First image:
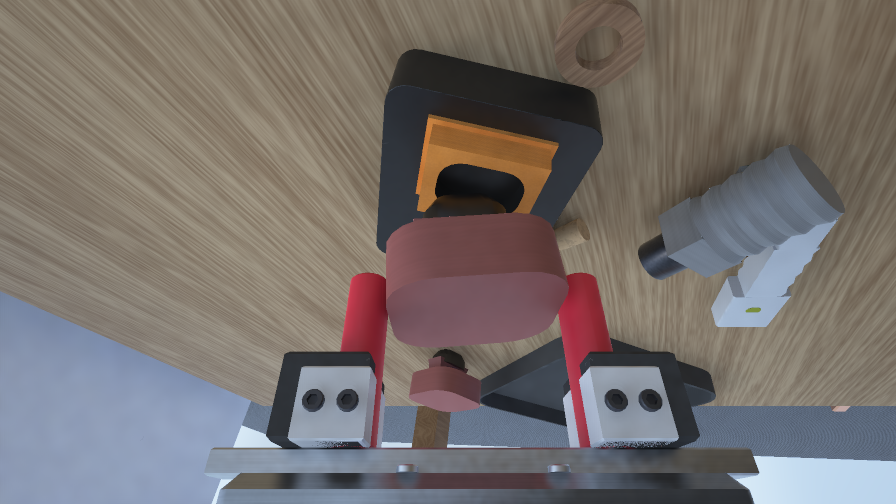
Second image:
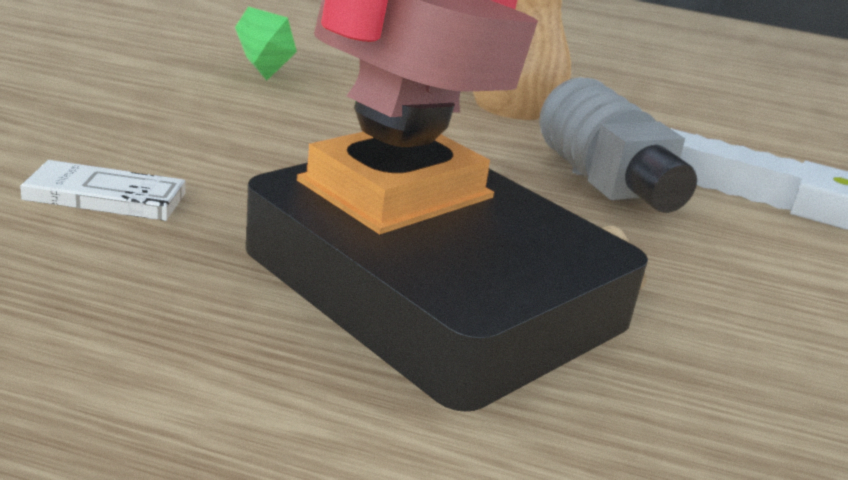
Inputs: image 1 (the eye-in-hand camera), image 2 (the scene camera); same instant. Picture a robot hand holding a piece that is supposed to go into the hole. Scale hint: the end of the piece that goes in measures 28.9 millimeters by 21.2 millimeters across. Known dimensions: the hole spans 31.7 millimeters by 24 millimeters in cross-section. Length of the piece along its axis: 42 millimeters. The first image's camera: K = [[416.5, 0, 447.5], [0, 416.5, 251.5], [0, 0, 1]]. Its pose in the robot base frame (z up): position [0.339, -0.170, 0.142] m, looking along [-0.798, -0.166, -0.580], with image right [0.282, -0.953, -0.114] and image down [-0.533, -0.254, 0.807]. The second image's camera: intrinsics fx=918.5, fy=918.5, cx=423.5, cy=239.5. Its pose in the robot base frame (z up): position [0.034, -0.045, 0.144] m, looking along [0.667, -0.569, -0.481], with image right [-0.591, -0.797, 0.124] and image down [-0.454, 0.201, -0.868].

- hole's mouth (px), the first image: (478, 192)
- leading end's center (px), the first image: (462, 208)
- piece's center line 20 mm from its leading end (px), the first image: (468, 255)
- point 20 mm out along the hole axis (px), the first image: (474, 235)
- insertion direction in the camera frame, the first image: [0.11, -0.81, 0.58]
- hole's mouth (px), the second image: (400, 151)
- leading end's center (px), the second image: (396, 135)
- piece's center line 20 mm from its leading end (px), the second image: (415, 68)
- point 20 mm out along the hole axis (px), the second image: (408, 88)
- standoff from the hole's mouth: 7 mm
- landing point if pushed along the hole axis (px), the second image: (394, 158)
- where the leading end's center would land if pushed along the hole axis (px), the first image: (464, 194)

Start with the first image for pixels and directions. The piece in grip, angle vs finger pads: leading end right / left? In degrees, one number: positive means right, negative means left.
-4

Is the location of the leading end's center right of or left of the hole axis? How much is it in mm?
left, 5 mm

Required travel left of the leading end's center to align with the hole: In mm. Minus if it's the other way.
-5

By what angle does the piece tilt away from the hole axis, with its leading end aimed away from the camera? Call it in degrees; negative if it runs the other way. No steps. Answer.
-2

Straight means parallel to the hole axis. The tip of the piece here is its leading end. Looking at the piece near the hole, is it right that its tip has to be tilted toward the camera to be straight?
No

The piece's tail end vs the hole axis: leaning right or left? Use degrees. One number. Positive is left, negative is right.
-11

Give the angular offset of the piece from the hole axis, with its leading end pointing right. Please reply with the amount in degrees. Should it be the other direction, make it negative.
-11

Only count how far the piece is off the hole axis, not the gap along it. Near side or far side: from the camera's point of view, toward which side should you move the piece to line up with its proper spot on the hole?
Near side

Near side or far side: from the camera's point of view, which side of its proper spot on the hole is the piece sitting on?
Far side

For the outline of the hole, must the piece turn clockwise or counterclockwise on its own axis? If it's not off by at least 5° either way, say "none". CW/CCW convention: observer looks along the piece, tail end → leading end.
clockwise

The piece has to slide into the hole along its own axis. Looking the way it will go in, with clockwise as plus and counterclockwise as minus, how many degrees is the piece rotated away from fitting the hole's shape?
-10°

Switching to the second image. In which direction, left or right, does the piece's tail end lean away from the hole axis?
right
